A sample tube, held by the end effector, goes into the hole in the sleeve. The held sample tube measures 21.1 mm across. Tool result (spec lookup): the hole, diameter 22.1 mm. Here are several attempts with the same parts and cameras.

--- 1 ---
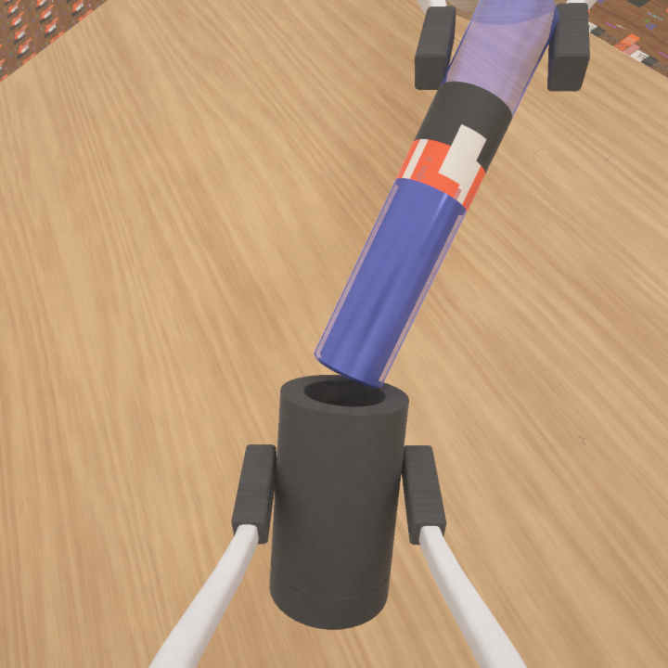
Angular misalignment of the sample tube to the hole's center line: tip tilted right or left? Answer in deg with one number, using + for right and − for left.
-21
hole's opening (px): [344, 392]
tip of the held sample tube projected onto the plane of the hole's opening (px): [345, 385]

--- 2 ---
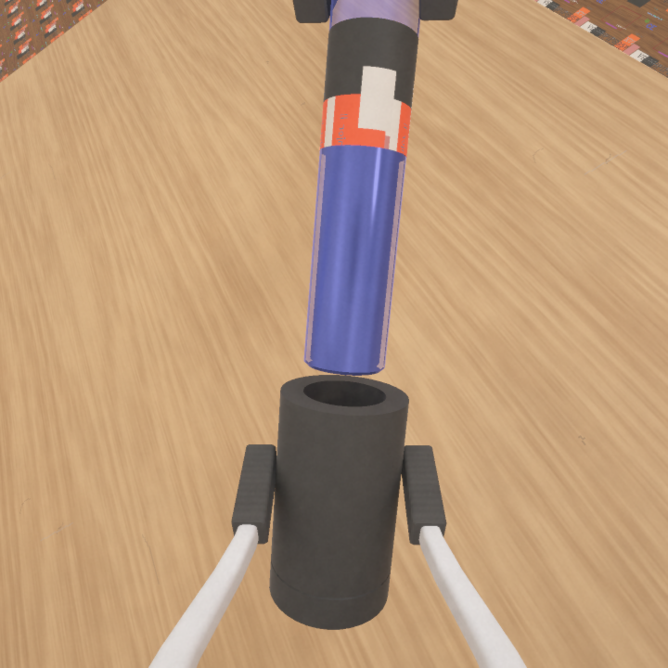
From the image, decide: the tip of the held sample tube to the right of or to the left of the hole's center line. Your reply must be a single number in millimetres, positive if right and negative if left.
-1
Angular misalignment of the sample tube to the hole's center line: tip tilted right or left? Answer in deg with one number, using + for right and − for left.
0
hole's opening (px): [344, 392]
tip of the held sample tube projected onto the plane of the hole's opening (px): [341, 394]

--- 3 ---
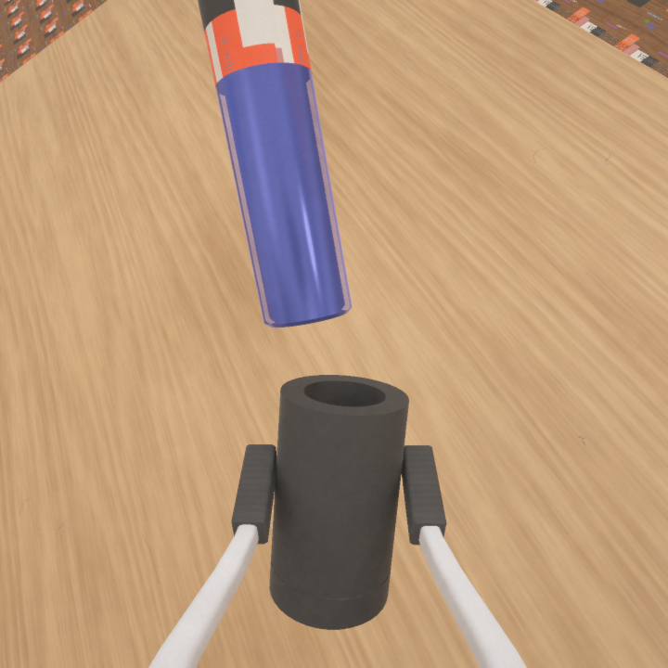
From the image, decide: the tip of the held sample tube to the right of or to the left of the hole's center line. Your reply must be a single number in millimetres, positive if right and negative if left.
-10
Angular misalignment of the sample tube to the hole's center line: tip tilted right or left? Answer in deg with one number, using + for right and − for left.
14
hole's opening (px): [344, 392]
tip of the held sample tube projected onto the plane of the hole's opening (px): [303, 403]
